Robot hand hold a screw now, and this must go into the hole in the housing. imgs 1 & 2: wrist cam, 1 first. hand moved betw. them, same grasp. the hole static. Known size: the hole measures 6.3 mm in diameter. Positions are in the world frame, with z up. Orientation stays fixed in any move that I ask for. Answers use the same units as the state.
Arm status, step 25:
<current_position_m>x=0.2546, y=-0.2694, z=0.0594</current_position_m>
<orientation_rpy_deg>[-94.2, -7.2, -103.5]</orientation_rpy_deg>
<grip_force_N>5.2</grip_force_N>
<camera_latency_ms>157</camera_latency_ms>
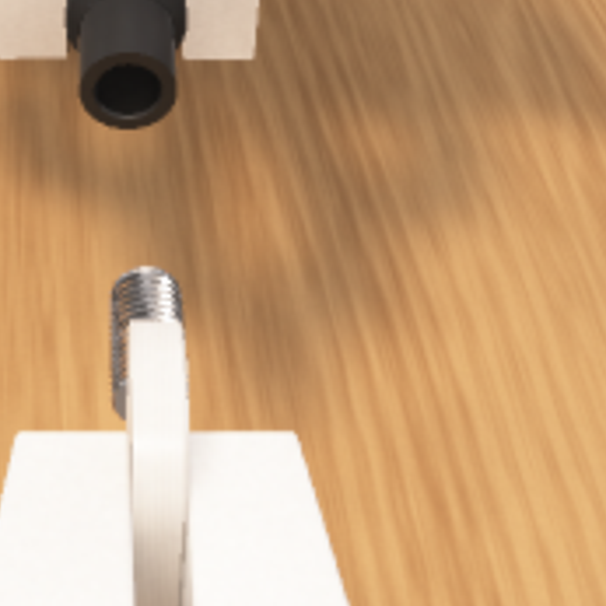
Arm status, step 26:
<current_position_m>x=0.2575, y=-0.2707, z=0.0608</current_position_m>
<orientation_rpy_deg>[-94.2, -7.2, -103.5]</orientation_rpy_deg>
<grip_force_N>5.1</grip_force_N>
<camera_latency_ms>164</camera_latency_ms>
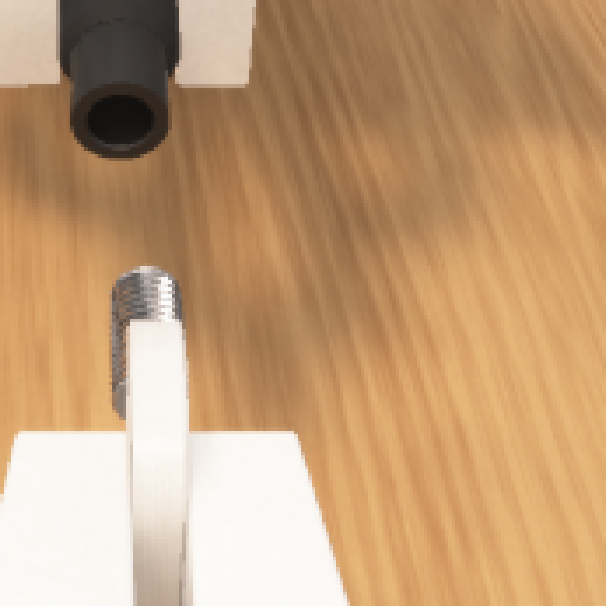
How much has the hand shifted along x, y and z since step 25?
x=0.0029, y=-0.0013, z=0.0014
